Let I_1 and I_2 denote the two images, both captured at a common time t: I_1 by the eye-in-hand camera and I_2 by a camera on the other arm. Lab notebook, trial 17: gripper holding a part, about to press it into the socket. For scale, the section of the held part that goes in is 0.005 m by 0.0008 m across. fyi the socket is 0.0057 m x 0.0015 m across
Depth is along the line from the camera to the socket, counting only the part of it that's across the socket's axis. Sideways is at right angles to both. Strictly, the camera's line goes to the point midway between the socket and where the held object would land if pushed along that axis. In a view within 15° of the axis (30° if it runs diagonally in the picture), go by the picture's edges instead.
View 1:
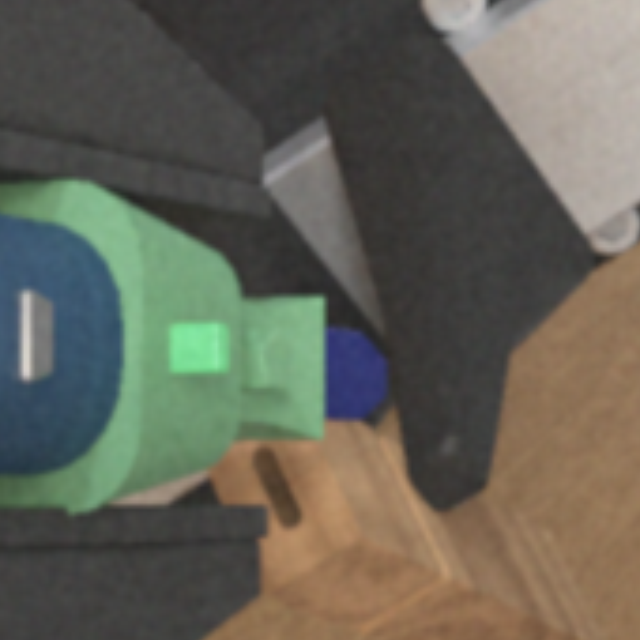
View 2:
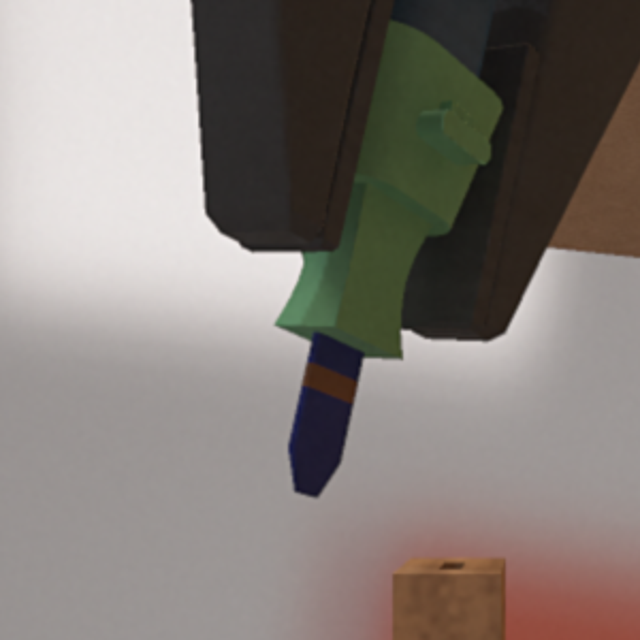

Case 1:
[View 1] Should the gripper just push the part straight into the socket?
No. Swing the part's back end 14 deg up in the image, pivoting on its tip. Twist it 33 deg counterclockwise, as seen from its back end. Move the part 8.3 mm down in the image and 5.3 mm away from the camera. Then guide it straight in.
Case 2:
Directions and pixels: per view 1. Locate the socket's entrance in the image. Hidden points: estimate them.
[276, 487]
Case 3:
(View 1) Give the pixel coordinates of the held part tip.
[382, 378]
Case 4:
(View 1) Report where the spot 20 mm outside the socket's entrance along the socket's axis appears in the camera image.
[90, 398]
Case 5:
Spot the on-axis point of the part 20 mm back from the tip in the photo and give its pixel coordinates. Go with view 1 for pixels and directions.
[167, 360]
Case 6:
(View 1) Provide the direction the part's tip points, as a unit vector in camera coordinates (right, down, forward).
[0.38, 0.02, 0.92]
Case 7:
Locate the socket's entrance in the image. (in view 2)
[452, 565]
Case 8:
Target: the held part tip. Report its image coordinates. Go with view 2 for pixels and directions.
[306, 495]
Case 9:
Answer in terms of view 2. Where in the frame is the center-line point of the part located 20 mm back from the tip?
[368, 212]
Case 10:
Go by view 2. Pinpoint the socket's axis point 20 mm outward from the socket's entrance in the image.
[452, 266]
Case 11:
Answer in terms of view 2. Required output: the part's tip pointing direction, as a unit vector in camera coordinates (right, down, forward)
[-0.19, 0.97, -0.11]
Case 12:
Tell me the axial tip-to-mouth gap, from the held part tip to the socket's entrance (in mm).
4.7 mm
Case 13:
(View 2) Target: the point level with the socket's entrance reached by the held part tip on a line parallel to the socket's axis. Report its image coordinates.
[306, 565]
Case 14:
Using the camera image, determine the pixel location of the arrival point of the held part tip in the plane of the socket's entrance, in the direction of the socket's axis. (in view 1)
[417, 400]
